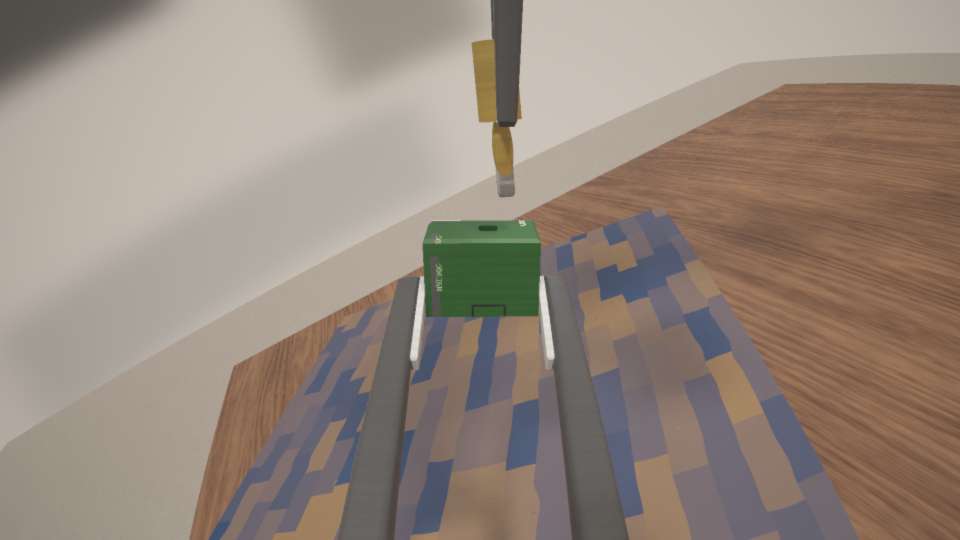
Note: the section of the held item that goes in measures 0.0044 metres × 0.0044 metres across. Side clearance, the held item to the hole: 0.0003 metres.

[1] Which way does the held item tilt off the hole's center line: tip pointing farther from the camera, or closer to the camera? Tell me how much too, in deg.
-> Closer, 3 deg
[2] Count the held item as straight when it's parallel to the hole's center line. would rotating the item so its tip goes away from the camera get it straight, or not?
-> yes
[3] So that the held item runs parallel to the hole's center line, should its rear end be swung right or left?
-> Right
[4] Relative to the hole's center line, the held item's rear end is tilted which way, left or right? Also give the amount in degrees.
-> Left, 5 deg
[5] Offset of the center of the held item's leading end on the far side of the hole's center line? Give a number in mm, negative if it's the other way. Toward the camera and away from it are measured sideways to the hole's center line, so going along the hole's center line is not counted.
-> -3.6
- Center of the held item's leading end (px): [506, 195]
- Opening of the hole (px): [488, 228]
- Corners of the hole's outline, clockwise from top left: [478, 225], [497, 225], [497, 231], [478, 231]
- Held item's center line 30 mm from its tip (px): [496, 78]
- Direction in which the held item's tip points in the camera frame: [0.09, 0.94, 0.32]
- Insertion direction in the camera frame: [0.01, 0.93, 0.37]
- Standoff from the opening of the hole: 9.8 mm
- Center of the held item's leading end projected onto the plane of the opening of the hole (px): [506, 232]
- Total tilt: 6 deg
